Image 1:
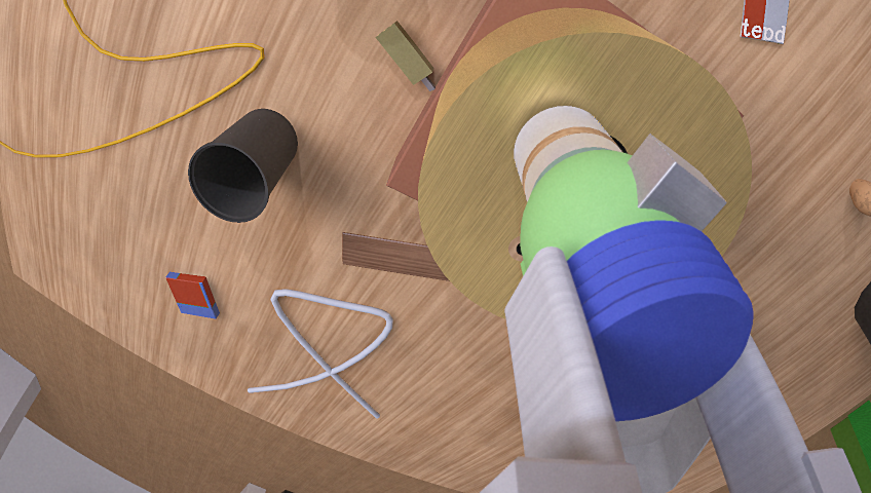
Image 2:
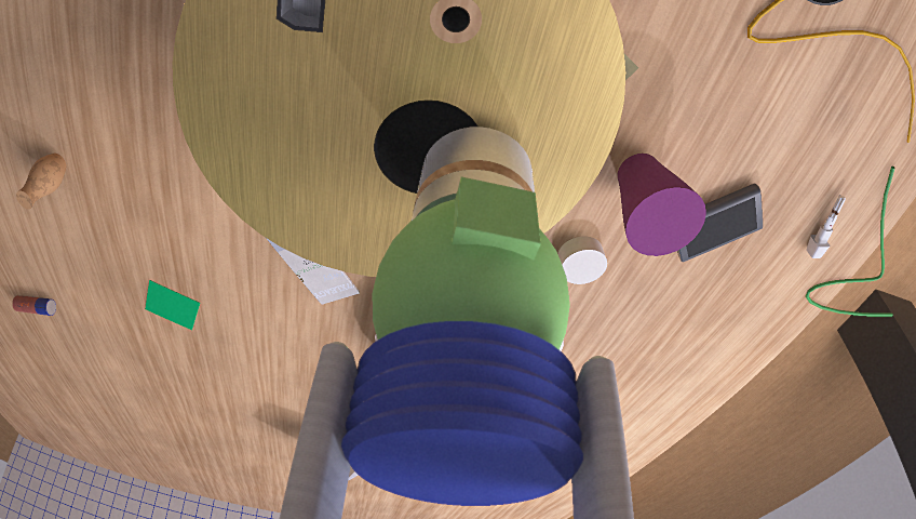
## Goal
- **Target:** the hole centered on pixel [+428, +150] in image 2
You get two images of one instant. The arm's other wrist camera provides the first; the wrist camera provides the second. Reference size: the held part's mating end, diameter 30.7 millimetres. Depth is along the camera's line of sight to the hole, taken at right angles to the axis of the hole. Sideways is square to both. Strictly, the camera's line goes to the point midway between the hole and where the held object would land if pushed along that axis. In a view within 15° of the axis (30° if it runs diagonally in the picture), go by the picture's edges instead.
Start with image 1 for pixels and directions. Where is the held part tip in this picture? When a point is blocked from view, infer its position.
(560, 148)
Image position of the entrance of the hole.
(587, 172)
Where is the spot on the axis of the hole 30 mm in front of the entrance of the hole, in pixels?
(607, 223)
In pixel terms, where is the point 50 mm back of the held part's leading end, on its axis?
(608, 244)
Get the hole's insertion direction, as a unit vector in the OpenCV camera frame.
[0.09, -0.61, 0.79]
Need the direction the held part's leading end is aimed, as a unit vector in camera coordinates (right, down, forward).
[0.00, -0.62, 0.79]
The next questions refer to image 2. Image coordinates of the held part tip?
(477, 172)
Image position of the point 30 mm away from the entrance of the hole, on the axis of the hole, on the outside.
(425, 216)
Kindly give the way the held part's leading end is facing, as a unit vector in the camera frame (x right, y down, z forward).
[0.06, -0.70, 0.71]
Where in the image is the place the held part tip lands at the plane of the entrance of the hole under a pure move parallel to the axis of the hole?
(476, 166)
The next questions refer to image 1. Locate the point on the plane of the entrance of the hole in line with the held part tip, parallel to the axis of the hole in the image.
(558, 145)
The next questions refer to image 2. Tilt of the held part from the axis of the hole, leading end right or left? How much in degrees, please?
Right, 5°
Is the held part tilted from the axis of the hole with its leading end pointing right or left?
Right
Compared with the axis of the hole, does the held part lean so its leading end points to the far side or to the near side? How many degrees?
Near side, 1°
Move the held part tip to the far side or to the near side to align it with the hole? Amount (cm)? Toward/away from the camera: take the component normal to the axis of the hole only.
Near side, 0.6 cm
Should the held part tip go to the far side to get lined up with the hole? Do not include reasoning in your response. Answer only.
No
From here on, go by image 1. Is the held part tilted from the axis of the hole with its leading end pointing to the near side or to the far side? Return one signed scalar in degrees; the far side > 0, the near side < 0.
-3
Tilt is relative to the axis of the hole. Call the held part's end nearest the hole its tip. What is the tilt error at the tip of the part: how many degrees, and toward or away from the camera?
3° toward the camera
